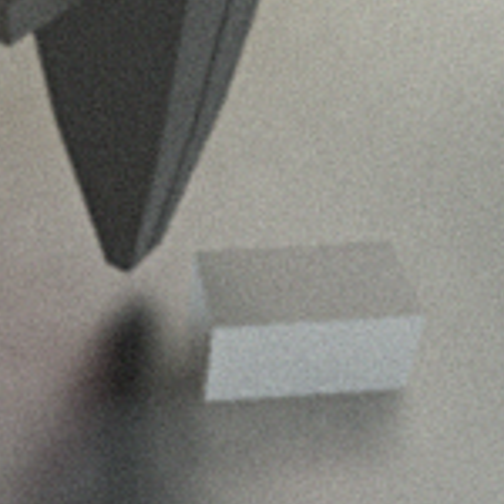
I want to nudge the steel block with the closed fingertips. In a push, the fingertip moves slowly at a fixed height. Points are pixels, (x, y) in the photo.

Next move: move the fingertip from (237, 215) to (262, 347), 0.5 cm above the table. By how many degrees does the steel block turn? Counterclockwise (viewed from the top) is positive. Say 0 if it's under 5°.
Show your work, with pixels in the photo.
In the photo, it goes mostly down.
The center of mass is at (299, 319). Projected to the push's height, it's at (296, 334).
The push's line passes left of the center of mass.
Pushing down, left of the center of mass, turns it counterclockwise.
Answer: 50
